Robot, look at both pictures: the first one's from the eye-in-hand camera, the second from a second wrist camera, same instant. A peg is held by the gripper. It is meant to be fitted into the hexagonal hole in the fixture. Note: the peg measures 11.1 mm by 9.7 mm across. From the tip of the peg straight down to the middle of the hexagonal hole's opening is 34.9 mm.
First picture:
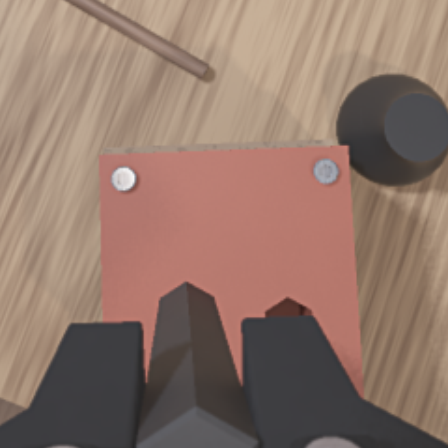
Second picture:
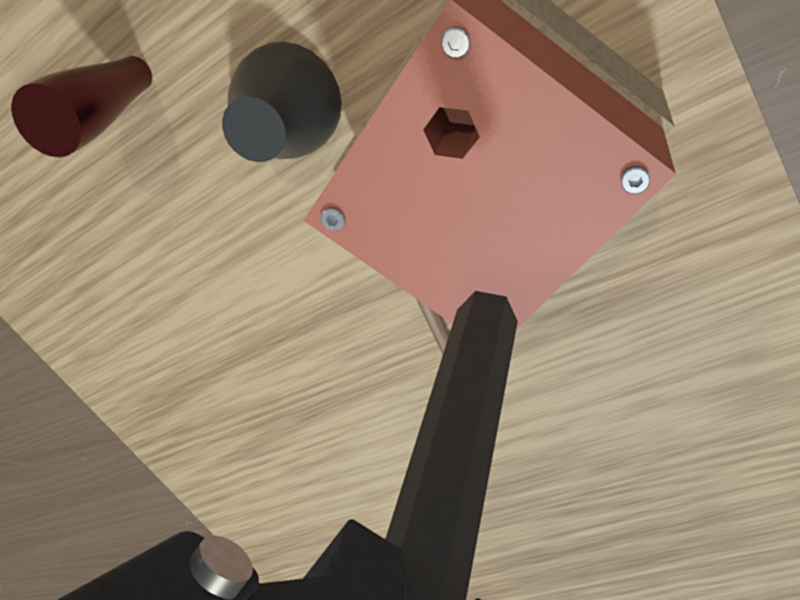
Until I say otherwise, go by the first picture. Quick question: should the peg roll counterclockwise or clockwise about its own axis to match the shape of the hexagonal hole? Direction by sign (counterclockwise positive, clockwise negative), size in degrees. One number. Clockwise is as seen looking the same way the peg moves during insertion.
0
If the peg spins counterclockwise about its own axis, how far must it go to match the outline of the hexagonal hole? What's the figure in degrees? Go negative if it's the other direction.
0
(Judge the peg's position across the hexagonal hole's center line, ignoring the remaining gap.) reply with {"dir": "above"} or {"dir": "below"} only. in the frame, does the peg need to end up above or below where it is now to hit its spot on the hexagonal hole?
{"dir": "below"}
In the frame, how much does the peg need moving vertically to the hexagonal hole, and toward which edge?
9.3 mm, toward the bottom edge
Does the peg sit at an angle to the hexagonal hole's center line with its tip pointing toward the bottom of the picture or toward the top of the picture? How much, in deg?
Down, 2°
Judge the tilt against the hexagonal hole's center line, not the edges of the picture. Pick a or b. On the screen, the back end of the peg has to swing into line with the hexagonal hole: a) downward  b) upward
a
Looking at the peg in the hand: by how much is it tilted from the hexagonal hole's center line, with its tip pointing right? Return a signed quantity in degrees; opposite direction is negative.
-1
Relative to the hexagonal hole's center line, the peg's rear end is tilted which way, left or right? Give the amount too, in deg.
Right, 1°
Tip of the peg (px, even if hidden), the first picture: [187, 313]
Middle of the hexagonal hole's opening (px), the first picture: [289, 325]
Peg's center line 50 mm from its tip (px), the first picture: [191, 383]
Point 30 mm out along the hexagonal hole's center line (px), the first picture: [309, 360]
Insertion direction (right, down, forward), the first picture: [0.00, 0.14, 0.99]
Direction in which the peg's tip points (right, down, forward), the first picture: [-0.01, 0.18, 0.98]
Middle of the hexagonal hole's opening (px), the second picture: [451, 133]
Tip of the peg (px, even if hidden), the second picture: [487, 313]
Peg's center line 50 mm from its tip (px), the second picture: [432, 536]
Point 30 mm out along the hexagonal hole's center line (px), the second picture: [425, 191]
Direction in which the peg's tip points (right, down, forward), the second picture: [0.24, -0.55, 0.80]
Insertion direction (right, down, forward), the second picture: [0.21, -0.54, 0.82]
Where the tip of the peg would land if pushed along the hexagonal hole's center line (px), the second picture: [504, 227]
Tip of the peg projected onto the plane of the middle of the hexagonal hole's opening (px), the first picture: [187, 281]
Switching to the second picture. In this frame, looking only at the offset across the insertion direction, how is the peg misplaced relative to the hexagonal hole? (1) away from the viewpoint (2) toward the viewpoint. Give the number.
1
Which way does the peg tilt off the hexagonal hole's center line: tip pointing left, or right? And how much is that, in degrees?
Right, 1°
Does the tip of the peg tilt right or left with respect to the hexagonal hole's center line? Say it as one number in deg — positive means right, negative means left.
1
